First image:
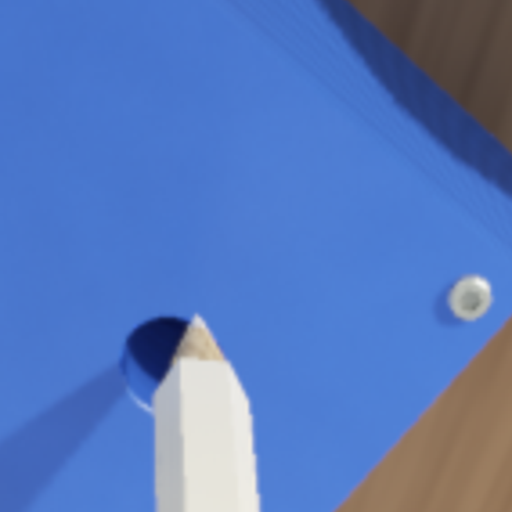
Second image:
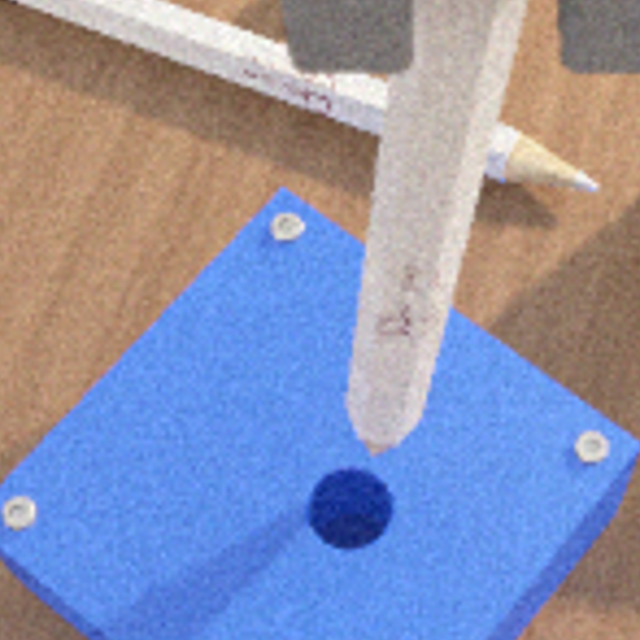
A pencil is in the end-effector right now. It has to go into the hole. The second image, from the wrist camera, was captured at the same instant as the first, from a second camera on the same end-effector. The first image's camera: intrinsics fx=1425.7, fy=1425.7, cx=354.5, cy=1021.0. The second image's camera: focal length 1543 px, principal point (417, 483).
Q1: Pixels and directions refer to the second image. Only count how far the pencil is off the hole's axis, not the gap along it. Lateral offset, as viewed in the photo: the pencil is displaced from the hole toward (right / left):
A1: Right

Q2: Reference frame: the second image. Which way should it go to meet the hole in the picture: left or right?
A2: Left

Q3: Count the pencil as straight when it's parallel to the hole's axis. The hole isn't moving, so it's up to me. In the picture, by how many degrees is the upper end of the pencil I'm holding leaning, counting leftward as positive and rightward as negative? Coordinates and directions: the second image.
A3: -5°

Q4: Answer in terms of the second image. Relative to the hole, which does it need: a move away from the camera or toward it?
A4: toward

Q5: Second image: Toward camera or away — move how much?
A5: 7.0 mm toward the camera.
